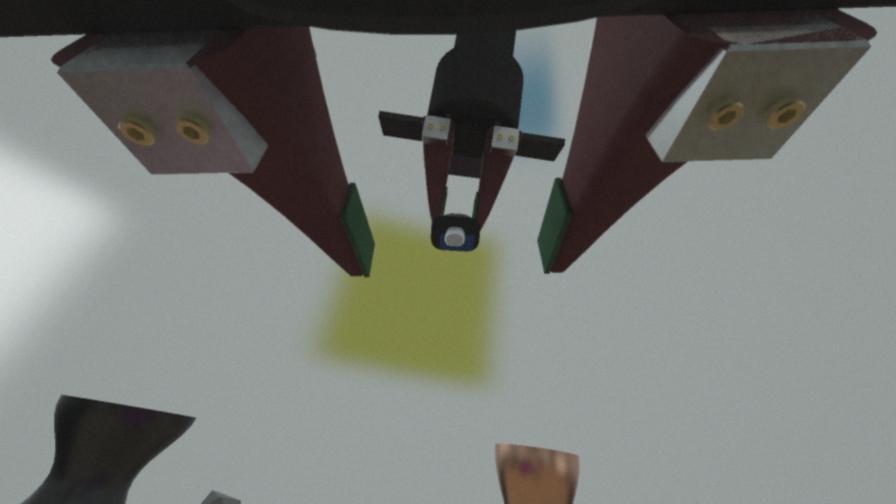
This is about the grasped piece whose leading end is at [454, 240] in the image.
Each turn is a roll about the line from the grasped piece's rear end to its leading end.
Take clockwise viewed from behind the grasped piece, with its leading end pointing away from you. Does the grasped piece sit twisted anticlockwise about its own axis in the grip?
No
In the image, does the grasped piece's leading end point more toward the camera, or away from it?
Toward
